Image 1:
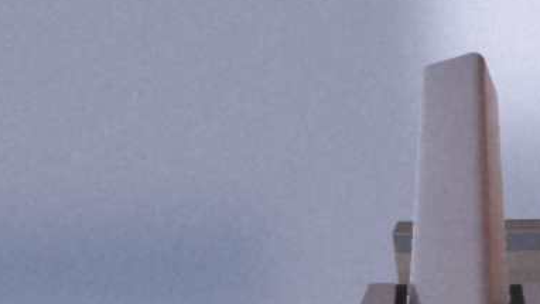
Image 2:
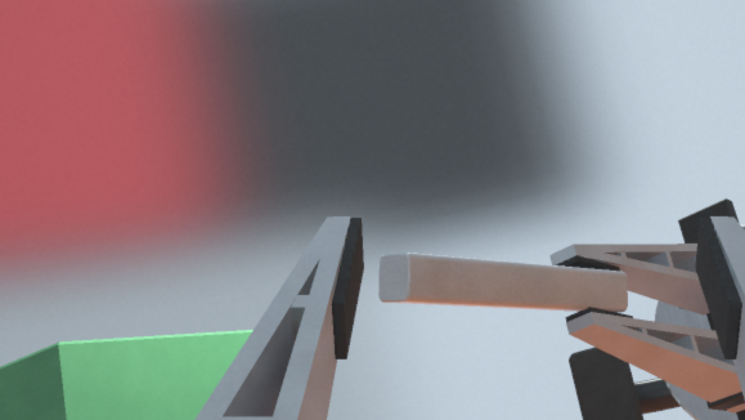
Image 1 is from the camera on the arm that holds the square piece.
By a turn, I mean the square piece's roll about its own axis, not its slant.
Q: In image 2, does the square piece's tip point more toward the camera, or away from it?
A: Toward
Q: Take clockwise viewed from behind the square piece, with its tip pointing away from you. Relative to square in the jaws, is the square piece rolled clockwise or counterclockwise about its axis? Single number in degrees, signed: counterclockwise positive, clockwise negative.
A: 19
